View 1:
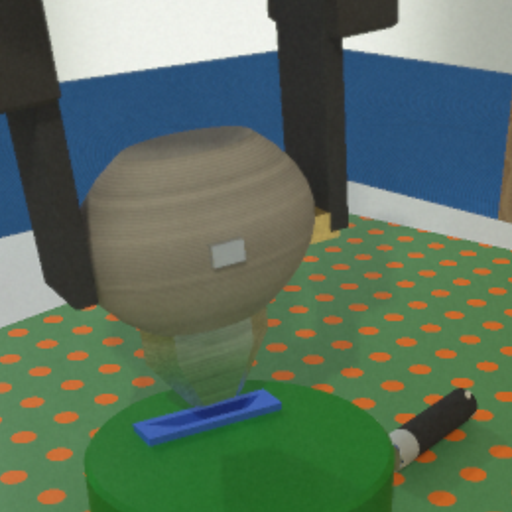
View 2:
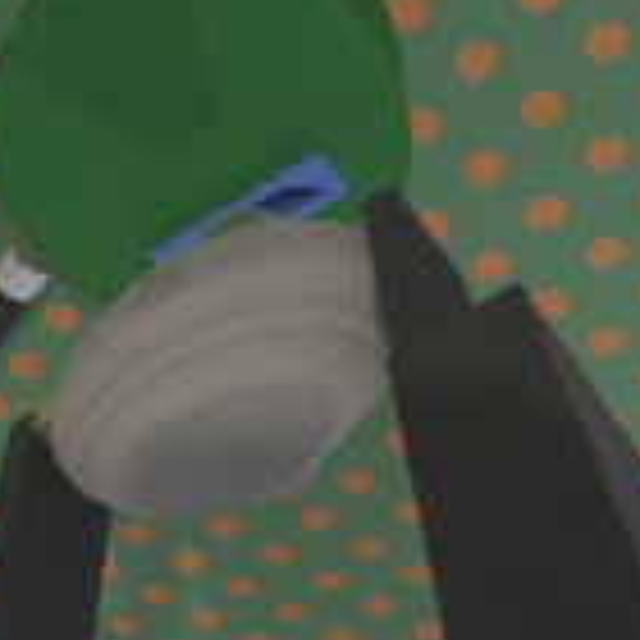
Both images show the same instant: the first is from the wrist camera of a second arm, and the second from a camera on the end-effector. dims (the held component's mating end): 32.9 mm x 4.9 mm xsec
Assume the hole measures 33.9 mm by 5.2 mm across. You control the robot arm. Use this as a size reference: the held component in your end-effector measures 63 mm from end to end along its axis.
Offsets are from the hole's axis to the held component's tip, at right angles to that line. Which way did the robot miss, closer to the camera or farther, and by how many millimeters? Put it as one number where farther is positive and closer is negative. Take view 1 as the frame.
-5 mm

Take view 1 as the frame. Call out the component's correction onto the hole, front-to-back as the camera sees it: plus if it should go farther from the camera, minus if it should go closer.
+5 mm

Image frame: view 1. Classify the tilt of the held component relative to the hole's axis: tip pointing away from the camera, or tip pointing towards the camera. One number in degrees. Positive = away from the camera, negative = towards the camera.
+4

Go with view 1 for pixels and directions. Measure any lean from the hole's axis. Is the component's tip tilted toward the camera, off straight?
No.

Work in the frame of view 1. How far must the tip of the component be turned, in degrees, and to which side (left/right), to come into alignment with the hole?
4 degrees, left

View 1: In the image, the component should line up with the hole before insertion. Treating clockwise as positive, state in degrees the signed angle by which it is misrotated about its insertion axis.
+4°

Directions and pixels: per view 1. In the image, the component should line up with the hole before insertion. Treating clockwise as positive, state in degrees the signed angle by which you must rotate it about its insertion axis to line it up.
-4°
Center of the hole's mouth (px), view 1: [208, 413]
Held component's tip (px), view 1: [218, 399]
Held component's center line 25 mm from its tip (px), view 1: [207, 308]
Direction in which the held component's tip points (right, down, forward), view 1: [0.07, 0.79, 0.61]
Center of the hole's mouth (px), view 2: [247, 224]
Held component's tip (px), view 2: [226, 222]
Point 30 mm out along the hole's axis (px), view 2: [238, 324]
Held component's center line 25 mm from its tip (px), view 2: [226, 296]
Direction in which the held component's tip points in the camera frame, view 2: [0.00, -0.51, 0.86]
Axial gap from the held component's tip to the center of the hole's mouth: 0.006 m
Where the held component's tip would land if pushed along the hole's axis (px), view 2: [228, 204]
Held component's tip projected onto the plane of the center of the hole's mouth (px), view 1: [219, 420]
